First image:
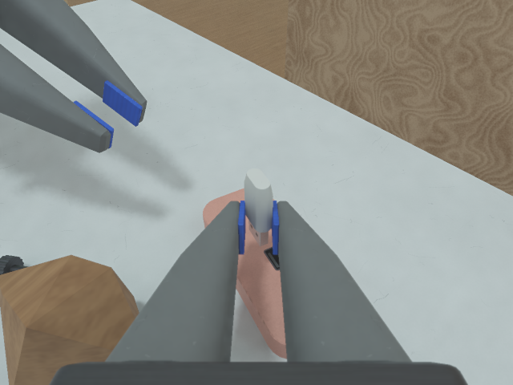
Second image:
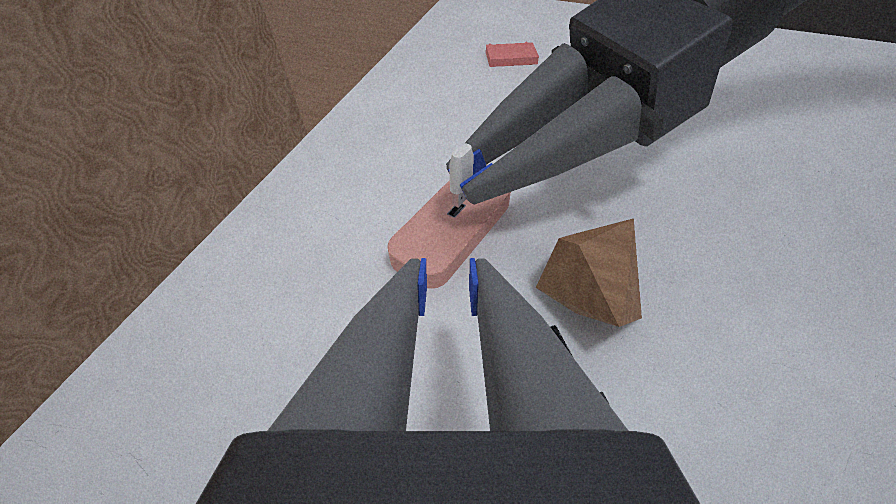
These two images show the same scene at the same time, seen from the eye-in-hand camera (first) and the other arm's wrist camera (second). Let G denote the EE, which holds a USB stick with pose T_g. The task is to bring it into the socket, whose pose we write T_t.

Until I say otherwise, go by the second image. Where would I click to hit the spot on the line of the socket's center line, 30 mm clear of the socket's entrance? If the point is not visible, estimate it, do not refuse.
[456, 174]
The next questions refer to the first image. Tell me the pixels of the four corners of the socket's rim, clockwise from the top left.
[264, 251], [273, 247], [285, 265], [276, 269]
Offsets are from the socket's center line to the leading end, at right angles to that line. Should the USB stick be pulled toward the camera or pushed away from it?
pulled
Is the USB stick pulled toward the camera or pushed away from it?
pushed
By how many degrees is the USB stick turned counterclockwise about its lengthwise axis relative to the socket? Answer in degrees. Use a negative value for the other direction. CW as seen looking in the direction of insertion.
-1
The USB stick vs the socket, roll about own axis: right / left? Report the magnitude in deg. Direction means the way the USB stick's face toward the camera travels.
1° left
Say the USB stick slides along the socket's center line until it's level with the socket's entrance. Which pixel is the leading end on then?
[258, 256]
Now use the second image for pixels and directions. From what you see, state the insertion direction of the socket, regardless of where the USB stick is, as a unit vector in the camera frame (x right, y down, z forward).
[0.02, 0.61, 0.79]
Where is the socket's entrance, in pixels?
[456, 209]
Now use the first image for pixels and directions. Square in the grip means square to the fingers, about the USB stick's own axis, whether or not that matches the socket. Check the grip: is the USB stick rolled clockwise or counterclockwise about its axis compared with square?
counterclockwise
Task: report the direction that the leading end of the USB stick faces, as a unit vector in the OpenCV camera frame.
[0.00, 0.70, 0.71]
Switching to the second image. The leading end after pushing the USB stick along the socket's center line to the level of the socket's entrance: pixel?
[460, 218]
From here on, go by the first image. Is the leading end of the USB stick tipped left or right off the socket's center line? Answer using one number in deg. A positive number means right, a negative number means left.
0
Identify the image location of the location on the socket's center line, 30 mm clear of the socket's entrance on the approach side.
[277, 219]
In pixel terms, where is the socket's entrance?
[275, 258]
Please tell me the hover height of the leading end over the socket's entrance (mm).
16.3
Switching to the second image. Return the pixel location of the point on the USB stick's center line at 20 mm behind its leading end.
[461, 175]
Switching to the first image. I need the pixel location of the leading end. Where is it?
[258, 236]
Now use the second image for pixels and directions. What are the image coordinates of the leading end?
[461, 200]
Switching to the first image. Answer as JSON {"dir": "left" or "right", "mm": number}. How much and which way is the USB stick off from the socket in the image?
{"dir": "left", "mm": 8.4}
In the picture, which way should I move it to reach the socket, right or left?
right
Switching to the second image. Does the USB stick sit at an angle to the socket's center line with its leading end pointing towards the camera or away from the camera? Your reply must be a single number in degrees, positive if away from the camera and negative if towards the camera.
0
